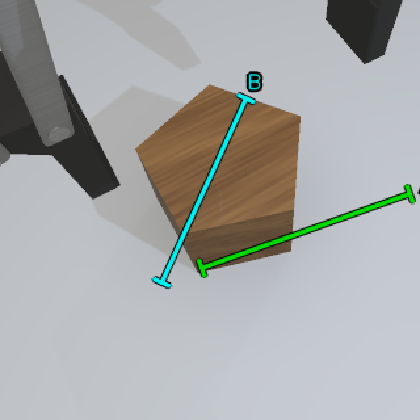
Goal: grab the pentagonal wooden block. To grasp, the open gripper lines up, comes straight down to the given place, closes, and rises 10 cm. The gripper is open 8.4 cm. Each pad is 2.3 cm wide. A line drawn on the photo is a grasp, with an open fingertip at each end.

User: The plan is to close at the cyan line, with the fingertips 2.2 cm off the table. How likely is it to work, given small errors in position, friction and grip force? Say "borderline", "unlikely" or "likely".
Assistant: likely
